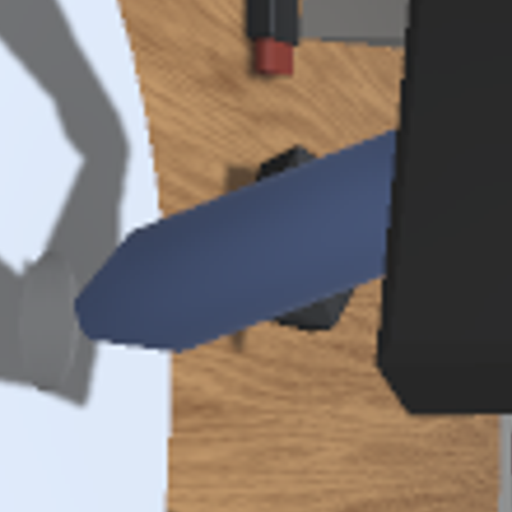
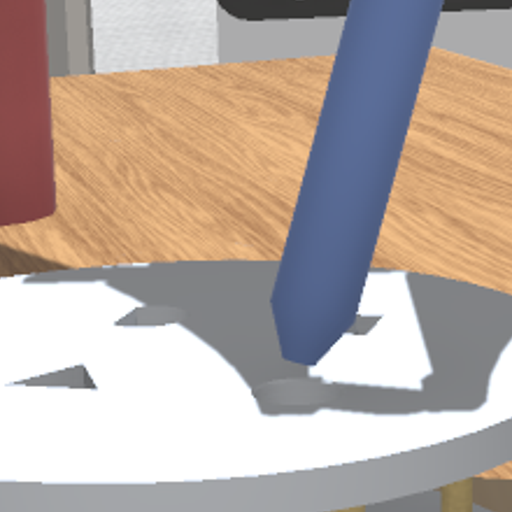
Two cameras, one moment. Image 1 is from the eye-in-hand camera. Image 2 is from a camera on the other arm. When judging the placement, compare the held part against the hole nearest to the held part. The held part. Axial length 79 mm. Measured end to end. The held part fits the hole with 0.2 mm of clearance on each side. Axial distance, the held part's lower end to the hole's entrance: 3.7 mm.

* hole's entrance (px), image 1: [50, 321]
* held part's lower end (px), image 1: [88, 317]
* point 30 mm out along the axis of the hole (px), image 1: [394, 318]
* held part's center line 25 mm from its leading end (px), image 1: [353, 216]
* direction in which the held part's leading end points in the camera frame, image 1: [-0.93, 0.35, 0.10]
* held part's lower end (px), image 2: [298, 362]
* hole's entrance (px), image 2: [298, 391]
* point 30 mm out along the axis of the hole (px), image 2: [293, 160]
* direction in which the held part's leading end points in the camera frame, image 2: [-0.25, 0.95, 0.17]
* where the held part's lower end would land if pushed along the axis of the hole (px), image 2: [298, 389]
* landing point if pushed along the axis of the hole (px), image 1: [47, 318]
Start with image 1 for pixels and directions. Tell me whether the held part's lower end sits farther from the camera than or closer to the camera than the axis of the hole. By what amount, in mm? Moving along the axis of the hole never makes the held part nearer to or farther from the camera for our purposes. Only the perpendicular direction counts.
closer, 0.8 mm
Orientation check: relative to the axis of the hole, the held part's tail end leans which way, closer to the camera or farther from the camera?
closer
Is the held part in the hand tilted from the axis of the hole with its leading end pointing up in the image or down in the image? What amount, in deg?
down, 19 deg
